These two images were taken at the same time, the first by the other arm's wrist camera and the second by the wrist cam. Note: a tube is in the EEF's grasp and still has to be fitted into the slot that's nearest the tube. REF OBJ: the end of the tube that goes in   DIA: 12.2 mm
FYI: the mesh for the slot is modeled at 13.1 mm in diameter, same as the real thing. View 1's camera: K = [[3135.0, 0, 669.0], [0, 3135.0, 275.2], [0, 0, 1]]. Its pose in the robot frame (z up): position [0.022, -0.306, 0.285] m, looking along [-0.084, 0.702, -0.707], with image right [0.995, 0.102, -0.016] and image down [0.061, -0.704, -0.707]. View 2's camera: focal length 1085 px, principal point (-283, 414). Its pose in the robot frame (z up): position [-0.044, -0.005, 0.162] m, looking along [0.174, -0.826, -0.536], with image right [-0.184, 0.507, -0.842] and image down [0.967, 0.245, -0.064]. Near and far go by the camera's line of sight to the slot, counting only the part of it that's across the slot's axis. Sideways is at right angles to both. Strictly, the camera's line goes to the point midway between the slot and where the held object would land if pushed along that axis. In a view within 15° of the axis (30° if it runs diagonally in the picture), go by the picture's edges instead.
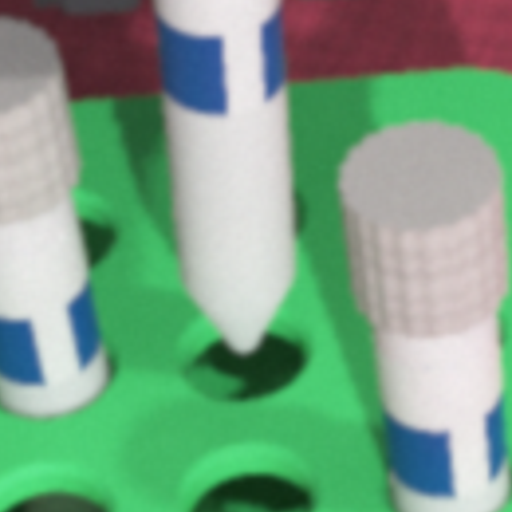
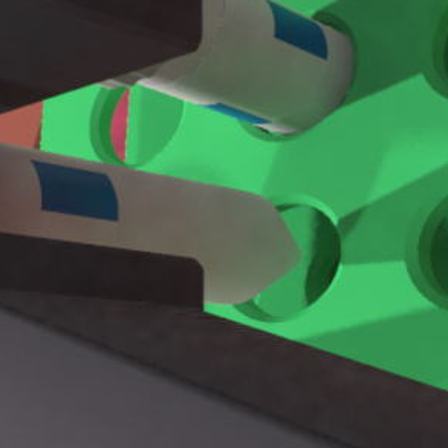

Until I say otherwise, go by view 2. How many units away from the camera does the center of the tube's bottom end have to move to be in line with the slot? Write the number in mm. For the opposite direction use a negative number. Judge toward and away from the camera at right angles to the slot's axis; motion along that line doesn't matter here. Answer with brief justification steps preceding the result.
View 2: tip at (288, 256), slot at (279, 258)
View 1: tip at (243, 341), slot at (244, 351)
Let g be the gap along the axis, d the offset away from view 2's camera, and s the offset downward in view 2
s ≈ -0.4 mm
In view 2 it looks -0.8 mm out along the axis: 0.53 g + 0.85 d = -0.8
In view 1 it looks 1.1 mm out along the axis: 0.7 g - 0.65 d - 0.29 s = 1.1
Solving: g = 0.3 mm, d = -1.2 mm
=> +1.2

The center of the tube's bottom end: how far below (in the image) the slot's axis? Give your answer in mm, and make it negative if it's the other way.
-0.4

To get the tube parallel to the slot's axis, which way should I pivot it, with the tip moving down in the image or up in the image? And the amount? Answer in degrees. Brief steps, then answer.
Tip at (288, 256)
30 mm back along its center line: (118, 231)
If it were straight, that would be at (118, 213)
The difference has a component of 17.6 px down in the image
At about 10.49 px/mm, that's 17.6 / 10.49 = 1.7 mm
Its tail end leans asin(1.7 / 30) = 3° that way, so its tip points up in the image
=> Down, 3°
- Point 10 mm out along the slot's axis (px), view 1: (233, 285)
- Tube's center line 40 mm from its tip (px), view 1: (222, 59)
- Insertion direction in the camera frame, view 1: [0.02, 0.71, 0.71]
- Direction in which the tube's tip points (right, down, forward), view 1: [-0.04, 0.71, 0.70]
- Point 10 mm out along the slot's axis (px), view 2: (227, 245)
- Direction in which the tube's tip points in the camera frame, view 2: [0.84, 0.00, 0.54]
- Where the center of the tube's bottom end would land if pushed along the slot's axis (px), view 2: (289, 256)
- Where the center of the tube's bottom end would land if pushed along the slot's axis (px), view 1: (243, 343)

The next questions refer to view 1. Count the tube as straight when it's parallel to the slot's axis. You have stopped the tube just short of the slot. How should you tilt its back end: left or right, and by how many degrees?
Left, 3°

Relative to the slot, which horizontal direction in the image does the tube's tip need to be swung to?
Right
